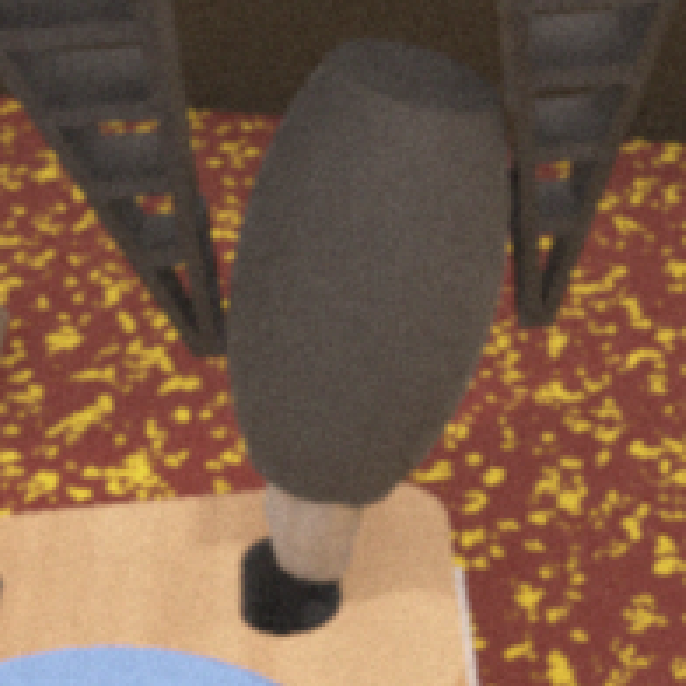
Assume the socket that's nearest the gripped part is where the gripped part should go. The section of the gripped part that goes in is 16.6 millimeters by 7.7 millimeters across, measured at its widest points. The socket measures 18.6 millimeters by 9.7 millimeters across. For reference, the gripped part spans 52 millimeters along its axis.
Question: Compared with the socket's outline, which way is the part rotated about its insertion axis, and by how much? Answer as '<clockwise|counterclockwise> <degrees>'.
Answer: counterclockwise 9

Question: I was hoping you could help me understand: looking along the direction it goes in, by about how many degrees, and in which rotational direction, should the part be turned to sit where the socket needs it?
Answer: 9° clockwise

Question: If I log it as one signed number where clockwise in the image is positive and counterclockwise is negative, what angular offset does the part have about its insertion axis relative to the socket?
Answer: -9°

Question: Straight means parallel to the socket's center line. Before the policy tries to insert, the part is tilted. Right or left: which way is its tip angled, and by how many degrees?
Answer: Left, 19 degrees

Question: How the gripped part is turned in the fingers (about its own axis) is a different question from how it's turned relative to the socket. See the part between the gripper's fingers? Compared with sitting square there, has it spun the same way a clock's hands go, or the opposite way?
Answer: It has spun the opposite way to a clock's hands, by 9°.

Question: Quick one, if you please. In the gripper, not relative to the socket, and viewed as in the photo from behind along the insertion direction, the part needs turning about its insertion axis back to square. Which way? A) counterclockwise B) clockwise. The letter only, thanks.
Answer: B

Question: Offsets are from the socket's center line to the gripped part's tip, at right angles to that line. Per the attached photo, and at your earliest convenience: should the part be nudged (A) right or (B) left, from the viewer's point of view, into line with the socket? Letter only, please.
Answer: B

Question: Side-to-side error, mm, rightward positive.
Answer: 2.2 mm

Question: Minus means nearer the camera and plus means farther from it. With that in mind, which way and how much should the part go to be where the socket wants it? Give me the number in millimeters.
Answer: -2.3 mm

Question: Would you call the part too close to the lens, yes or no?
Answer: No
